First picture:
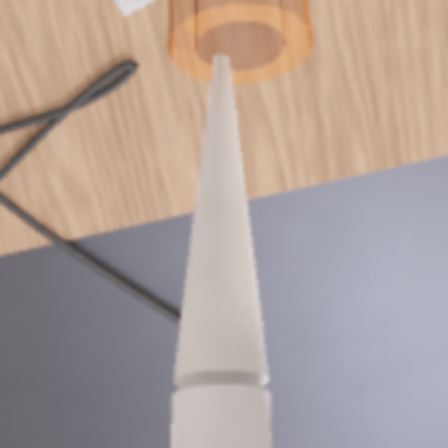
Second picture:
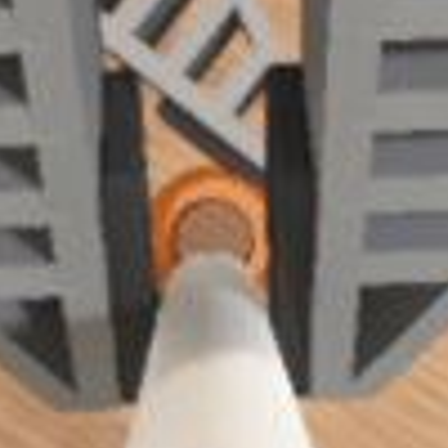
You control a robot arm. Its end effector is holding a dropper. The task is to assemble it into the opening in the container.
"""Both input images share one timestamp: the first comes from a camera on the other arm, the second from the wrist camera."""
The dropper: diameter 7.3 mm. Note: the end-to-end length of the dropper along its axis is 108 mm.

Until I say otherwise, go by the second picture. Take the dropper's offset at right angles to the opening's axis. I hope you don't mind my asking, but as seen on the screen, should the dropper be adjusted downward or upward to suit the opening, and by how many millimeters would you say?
Upward, 2.4 mm
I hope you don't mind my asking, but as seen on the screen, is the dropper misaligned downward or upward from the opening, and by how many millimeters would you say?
Downward, 2.4 mm
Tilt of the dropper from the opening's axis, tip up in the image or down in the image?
Up
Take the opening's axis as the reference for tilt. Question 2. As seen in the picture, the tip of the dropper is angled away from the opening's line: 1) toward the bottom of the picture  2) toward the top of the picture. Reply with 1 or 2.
2
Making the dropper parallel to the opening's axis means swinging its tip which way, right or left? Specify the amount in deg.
1 degree right
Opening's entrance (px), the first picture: x=240, y=46
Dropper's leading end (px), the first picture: x=221, y=58
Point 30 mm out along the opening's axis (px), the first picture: x=259, y=390
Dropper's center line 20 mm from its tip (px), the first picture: x=221, y=271
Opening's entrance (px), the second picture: x=210, y=241
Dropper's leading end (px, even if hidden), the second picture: x=210, y=266
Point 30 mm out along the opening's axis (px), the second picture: x=205, y=246
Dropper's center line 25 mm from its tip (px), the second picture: x=211, y=293
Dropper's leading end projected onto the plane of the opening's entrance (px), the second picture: x=210, y=266
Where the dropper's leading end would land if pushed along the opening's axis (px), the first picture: x=221, y=56
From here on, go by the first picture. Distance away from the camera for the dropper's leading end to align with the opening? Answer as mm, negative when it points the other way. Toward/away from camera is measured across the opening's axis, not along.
-1.5
